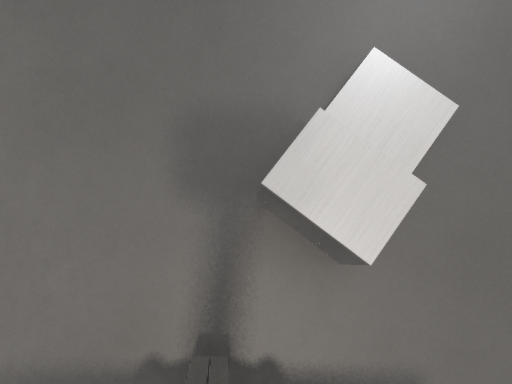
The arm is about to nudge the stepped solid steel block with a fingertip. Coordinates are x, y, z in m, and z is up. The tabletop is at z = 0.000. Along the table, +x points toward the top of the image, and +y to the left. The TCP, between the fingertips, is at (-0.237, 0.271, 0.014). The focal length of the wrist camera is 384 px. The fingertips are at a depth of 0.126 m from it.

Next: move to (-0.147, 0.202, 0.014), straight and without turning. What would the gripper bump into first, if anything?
The stepped solid steel block

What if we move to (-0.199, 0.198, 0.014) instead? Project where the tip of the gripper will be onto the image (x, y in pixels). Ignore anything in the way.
(423, 253)

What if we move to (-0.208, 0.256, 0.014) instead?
(258, 279)

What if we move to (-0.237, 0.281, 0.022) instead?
(176, 379)

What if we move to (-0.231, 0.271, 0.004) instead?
(213, 344)
